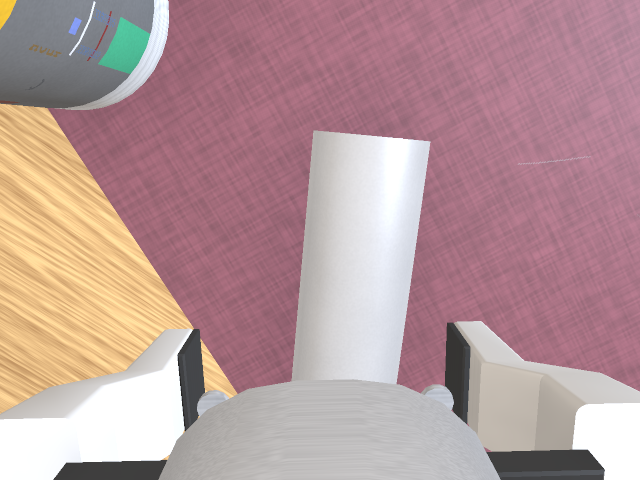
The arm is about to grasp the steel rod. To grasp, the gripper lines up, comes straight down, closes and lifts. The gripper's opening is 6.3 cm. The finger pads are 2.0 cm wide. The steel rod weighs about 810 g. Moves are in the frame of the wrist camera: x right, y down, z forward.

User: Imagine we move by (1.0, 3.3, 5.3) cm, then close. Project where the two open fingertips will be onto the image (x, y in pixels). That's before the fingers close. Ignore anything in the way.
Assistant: (266, 416) and (436, 411)

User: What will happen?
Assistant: It swings in the fingers, since they grip too far from its center of mass.

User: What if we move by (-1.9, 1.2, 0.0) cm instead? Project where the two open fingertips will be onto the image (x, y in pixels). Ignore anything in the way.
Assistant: (128, 411) and (370, 405)

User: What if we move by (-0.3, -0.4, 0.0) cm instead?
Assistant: (192, 349) and (434, 343)

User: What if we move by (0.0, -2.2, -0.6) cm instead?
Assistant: (197, 282) and (451, 275)
